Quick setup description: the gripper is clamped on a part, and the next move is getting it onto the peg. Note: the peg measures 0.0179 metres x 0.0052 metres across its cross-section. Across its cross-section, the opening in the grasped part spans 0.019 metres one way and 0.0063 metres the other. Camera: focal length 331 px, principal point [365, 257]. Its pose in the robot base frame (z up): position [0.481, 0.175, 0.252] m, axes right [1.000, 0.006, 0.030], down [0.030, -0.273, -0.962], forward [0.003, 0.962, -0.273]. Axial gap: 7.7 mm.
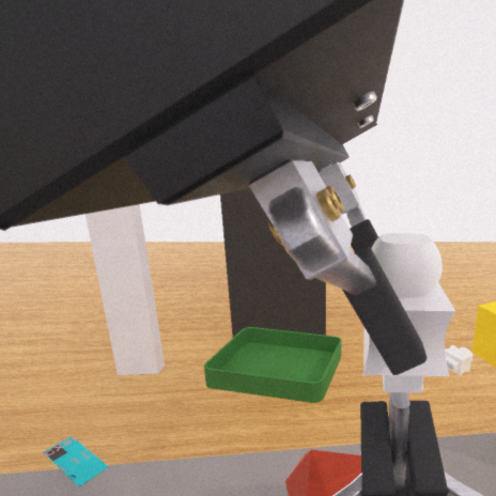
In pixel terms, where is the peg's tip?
[399, 388]

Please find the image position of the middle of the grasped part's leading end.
[399, 368]

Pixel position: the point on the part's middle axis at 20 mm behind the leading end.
[402, 309]

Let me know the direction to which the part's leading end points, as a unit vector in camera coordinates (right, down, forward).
[-0.01, 0.96, 0.27]

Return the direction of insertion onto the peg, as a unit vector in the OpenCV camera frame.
[-0.01, 0.96, 0.27]

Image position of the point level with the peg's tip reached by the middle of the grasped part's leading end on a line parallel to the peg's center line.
[398, 388]

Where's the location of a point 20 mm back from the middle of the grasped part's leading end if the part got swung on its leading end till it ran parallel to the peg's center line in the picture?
[402, 309]

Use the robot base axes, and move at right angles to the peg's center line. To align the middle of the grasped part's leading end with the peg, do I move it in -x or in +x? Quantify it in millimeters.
0.2 mm +x

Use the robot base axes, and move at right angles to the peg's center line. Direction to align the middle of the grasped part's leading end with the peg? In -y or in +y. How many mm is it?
0.0 mm

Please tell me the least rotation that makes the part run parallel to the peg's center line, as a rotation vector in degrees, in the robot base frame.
[0, 0, 0]

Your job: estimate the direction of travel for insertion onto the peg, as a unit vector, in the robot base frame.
[0.02, 0.00, -1.00]

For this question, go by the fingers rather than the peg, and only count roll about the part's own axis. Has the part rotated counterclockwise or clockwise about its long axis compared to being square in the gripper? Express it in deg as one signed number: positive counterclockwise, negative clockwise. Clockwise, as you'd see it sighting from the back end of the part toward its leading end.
0.0

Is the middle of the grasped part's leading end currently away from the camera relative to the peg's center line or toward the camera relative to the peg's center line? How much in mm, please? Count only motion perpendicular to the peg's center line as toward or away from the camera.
0.1 mm toward
